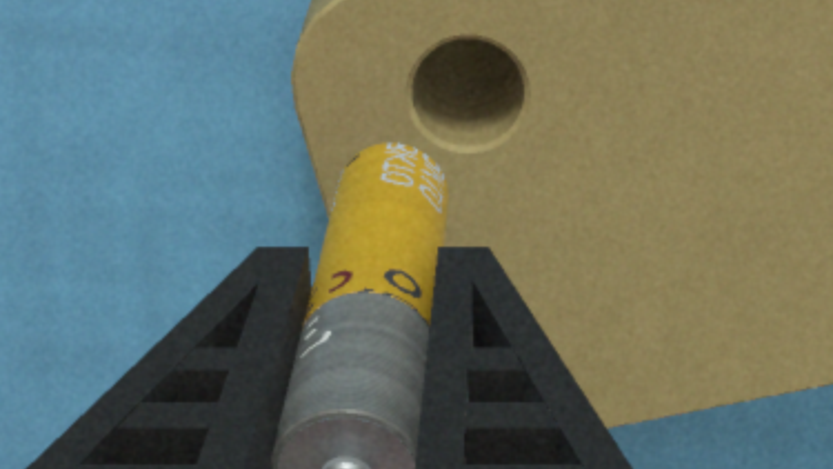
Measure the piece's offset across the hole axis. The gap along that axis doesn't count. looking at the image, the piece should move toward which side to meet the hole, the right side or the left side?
the right side
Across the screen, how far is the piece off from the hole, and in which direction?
7 mm to the left
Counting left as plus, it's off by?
7 mm
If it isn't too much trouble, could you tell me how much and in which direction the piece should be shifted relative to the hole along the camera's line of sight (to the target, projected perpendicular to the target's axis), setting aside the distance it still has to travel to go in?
6 mm toward the camera
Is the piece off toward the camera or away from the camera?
away from the camera
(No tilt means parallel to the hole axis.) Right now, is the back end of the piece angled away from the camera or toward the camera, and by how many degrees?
Away from the camera, 2 degrees
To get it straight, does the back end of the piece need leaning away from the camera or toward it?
Toward the camera
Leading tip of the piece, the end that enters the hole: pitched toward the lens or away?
Toward the lens
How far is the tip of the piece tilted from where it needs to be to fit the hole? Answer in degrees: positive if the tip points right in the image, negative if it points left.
+2°
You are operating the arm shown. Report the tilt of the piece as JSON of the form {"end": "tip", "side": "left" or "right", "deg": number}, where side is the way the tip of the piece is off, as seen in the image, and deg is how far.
{"end": "tip", "side": "right", "deg": 2}
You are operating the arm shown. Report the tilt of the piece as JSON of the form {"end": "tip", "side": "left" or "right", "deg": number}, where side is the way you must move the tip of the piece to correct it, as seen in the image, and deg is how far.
{"end": "tip", "side": "left", "deg": 2}
